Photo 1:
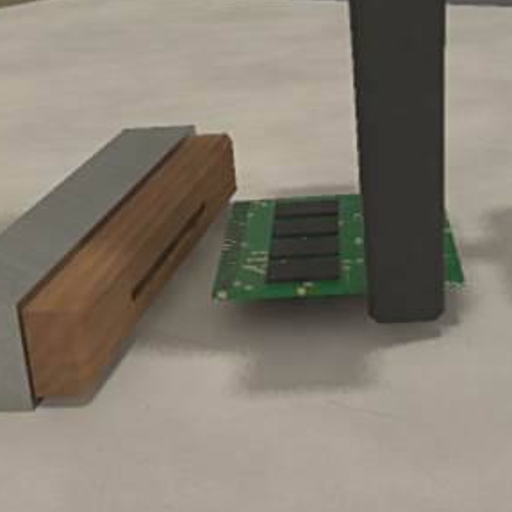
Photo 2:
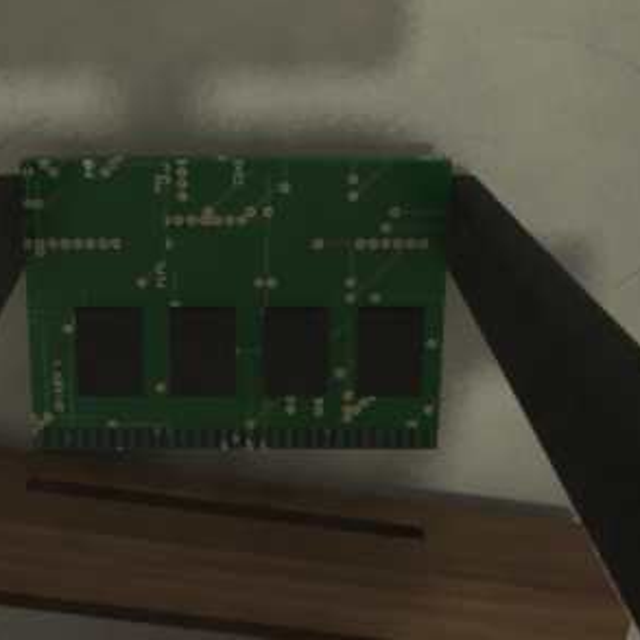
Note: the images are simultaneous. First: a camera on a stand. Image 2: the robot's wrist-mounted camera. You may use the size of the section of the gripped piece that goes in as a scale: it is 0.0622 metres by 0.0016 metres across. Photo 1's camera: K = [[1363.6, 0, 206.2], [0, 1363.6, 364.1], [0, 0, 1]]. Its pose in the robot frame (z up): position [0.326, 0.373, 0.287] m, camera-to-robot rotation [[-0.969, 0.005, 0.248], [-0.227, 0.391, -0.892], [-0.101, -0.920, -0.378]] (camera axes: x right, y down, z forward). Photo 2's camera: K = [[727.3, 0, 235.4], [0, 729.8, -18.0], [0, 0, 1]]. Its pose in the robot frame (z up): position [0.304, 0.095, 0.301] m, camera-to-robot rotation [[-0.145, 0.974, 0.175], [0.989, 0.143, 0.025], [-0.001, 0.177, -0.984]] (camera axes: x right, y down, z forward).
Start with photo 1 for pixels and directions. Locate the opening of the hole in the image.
[173, 247]
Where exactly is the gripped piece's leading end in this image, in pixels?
[223, 245]
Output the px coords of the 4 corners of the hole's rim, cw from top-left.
[206, 200], [207, 210], [133, 304], [132, 292]
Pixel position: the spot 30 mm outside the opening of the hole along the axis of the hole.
[313, 243]
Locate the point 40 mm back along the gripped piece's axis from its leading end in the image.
[417, 234]
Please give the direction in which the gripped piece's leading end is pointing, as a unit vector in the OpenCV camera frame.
[-0.99, 0.05, 0.11]
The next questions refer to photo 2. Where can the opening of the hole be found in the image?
[226, 506]
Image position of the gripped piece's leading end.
[235, 446]
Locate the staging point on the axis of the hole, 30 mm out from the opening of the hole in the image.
[255, 336]
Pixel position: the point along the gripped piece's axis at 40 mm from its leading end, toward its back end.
[235, 203]
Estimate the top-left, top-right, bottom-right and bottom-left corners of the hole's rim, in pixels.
[32, 475], [418, 524], [421, 537], [28, 487]
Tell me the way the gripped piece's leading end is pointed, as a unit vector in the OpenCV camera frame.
[0.00, 0.99, 0.16]
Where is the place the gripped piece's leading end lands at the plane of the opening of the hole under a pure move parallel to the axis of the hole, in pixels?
[225, 506]
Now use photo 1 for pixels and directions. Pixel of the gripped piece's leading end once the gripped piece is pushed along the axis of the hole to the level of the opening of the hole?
[173, 247]
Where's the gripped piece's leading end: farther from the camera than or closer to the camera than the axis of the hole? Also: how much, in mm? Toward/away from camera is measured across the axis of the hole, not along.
Farther, 0.1 mm
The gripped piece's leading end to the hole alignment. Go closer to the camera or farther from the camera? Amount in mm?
Closer, 0.1 mm
